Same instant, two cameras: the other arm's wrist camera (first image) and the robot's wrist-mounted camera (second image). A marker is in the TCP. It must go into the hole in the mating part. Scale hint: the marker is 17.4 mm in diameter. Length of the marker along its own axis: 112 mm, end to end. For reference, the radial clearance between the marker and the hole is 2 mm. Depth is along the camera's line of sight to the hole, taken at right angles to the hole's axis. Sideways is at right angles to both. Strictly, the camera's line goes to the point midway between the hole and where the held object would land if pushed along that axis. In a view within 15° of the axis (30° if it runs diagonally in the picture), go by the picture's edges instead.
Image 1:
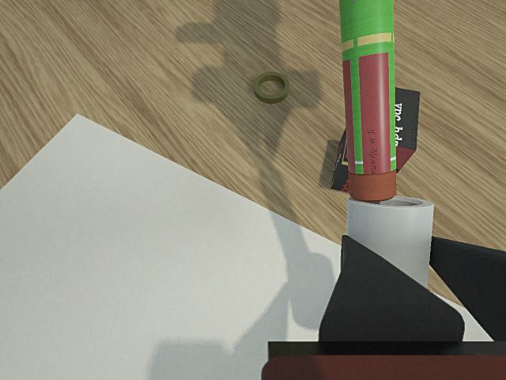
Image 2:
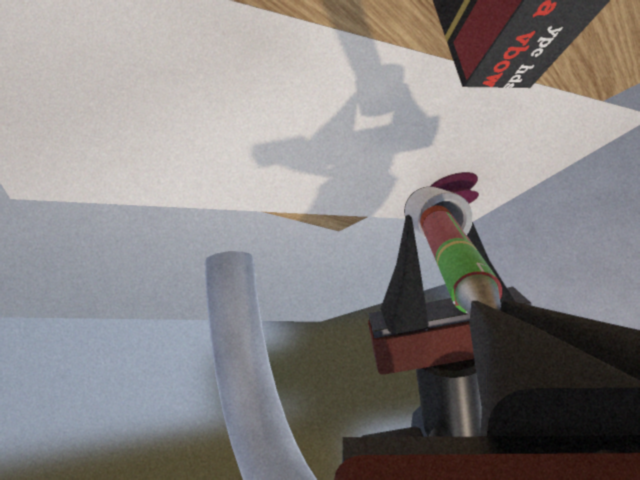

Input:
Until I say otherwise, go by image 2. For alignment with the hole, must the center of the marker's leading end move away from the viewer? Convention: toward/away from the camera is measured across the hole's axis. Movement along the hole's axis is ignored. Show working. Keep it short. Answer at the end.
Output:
Image 2: leading end at (435, 220), hole at (445, 219)
Image 1: leading end at (372, 196), hole at (388, 200)
Let g be the gap along the axis, d the offset away from image 2's camera, and s the offset downward in image 2
s ≈ 2.8 mm
In image 2 it looks -4.6 mm out along the axis: 0.35 g + 0.94 d - 0.02 s = -4.6
In image 1 it looks 1.3 mm out along the axis: 0.99 g - 0.04 d - 0.14 s = 1.3
Solving: g = 1.5 mm, d = -5.4 mm
Answer: yes

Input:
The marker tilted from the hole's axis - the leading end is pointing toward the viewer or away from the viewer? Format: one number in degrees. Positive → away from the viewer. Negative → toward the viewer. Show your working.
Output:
Leading end at (435, 220)
50 mm back along its center line: (455, 255)
If it were straight, that would be at (469, 239)
The difference has a component of 2.7 px toward the viewer
At about 2.18 px/mm, that's 2.7 / 2.18 = 1.2 mm
Its rear end leans asin(1.2 / 50) = 1° that way, so its leading end points away from the viewer
Answer: +1

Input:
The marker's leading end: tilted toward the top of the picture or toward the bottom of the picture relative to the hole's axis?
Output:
up

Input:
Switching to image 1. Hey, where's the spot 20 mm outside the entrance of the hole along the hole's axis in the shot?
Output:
(391, 149)

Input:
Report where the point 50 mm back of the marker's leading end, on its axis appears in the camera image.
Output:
(367, 63)

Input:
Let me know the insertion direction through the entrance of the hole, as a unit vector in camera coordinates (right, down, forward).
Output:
[0.00, 0.99, 0.13]

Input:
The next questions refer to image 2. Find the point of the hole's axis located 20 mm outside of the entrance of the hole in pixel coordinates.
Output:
(457, 226)

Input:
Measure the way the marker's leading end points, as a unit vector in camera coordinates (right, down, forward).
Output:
[0.11, -0.36, 0.93]

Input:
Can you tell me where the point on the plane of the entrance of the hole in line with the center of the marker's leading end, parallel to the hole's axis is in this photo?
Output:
(434, 219)

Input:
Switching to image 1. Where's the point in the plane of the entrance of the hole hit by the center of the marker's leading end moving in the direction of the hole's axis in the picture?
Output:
(372, 199)

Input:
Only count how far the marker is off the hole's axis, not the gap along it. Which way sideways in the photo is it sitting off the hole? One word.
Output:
left

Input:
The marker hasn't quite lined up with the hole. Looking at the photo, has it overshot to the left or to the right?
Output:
It has overshot to the left.

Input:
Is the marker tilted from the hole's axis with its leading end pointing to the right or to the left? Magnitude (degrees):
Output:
right, 4 degrees

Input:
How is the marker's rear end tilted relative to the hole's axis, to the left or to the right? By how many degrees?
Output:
left, 4 degrees

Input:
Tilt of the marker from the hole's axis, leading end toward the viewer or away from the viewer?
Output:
away

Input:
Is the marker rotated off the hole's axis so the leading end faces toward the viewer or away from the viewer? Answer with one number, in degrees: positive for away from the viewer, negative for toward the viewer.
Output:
+9
